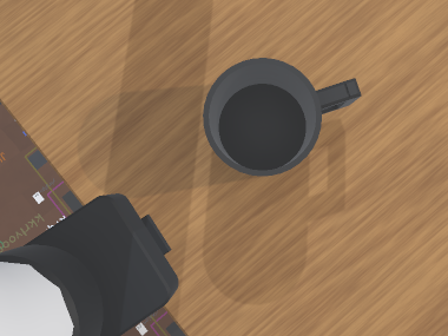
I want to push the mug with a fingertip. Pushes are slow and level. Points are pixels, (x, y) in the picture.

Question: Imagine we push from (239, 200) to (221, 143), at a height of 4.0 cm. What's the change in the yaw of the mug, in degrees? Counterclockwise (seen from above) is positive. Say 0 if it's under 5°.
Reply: -33
